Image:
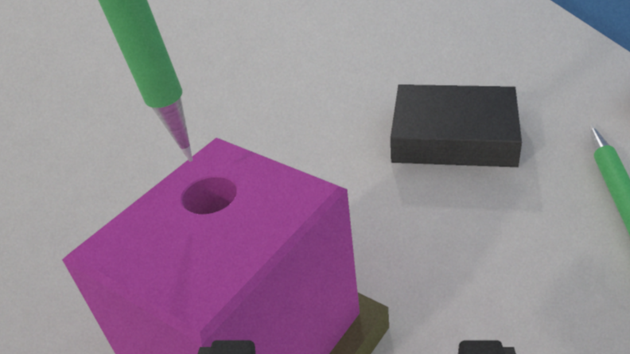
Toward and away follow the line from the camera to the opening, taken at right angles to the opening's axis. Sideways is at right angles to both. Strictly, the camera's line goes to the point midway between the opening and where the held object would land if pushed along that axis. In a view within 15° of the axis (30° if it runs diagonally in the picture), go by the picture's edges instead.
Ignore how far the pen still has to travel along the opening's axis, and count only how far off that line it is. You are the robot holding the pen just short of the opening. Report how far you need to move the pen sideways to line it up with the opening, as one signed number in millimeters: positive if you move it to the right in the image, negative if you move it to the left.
+2.3 mm

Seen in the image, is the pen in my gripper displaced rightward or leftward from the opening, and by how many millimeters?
Leftward, 2.3 mm

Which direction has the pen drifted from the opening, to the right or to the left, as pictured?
It has drifted to the left.

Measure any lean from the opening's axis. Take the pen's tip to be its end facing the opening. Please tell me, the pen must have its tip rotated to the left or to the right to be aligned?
To the left.

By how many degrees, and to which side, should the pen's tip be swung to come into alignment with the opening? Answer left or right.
4 degrees, left

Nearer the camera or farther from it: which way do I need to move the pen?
Nearer the camera.

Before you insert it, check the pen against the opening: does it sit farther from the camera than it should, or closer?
Farther

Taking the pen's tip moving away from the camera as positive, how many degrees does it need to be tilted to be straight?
-3°
